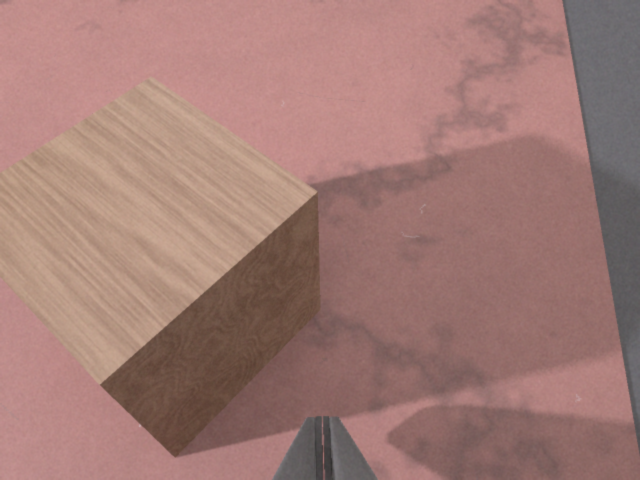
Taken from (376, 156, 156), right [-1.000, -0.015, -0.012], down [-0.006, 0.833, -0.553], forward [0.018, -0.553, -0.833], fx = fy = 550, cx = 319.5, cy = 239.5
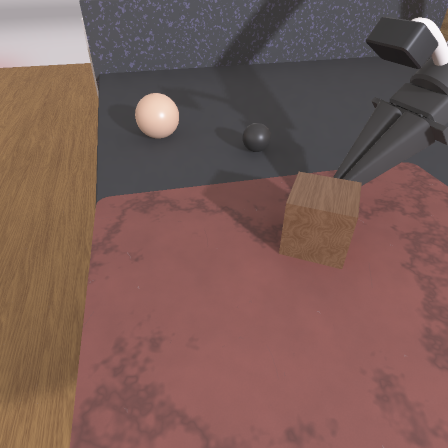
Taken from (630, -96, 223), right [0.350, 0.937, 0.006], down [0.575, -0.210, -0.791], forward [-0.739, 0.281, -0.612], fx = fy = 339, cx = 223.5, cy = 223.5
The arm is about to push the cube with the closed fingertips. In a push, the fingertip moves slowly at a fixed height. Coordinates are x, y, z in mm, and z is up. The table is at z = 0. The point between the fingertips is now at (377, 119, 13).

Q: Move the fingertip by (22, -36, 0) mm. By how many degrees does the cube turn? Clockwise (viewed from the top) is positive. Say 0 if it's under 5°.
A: -15

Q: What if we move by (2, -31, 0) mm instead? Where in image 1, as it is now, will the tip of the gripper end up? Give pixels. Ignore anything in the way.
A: (318, 319)

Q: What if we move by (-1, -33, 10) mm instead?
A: (329, 297)

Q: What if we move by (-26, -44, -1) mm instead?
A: (410, 283)

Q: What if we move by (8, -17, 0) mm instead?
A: (293, 366)

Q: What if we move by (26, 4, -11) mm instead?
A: (226, 455)

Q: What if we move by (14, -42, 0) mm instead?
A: (276, 284)
